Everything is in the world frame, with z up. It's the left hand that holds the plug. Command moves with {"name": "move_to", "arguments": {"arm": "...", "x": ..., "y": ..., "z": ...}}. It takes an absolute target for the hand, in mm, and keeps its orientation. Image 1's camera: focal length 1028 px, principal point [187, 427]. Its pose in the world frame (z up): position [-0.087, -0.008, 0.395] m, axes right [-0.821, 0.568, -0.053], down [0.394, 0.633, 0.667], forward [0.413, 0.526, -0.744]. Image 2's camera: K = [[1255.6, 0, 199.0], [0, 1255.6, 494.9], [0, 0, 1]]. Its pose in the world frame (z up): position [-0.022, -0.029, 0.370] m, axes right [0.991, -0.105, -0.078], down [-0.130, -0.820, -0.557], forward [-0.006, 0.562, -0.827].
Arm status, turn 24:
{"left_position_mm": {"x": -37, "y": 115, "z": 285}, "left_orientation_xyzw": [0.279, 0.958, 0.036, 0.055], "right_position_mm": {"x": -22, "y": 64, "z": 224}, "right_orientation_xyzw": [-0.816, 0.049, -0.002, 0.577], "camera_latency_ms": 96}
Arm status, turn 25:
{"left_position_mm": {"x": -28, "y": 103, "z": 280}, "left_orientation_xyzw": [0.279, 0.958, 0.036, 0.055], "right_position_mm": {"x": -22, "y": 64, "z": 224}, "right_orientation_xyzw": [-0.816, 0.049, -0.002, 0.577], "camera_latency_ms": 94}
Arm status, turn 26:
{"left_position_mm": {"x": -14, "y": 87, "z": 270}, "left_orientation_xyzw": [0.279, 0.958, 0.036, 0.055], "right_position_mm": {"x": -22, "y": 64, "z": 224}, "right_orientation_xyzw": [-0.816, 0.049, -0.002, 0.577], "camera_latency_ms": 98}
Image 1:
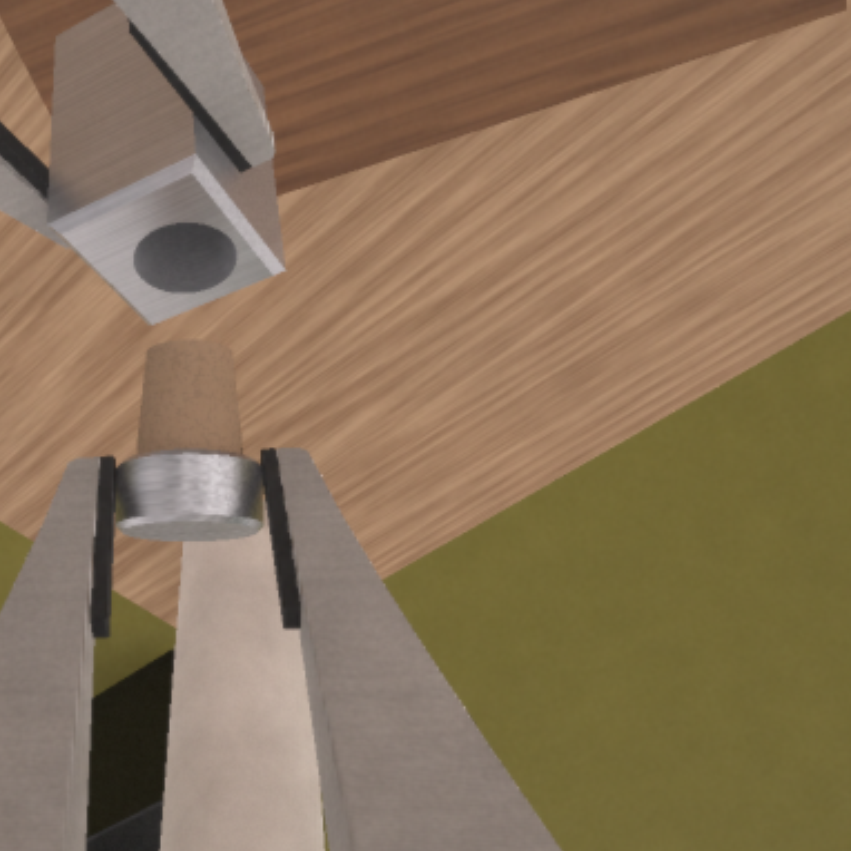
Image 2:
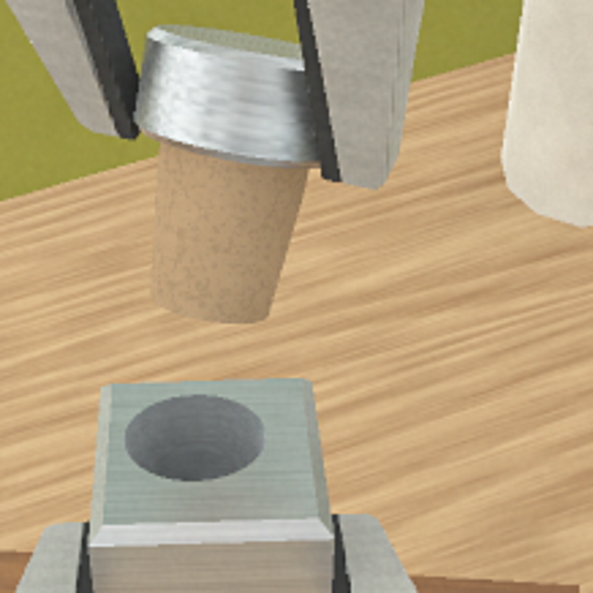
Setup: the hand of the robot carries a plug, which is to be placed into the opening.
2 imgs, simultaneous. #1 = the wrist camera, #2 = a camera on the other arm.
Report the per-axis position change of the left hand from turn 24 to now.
{"x": 23, "y": -28, "z": -15}

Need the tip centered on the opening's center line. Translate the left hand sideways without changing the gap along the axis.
{"name": "move_to", "arguments": {"arm": "left", "x": -17, "y": 83, "z": 271}}

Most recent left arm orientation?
[0.279, 0.958, 0.036, 0.055]

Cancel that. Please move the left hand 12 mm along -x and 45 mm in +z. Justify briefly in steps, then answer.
Now at {"x": -14, "y": 87, "z": 270}
Move by {"x": -12, "y": 0, "z": 45}
x: -14 - 12 = -26
y: 87 + 0 = 87
z: 270 + 45 = 315
=> {"name": "move_to", "arguments": {"arm": "left", "x": -26, "y": 87, "z": 315}}
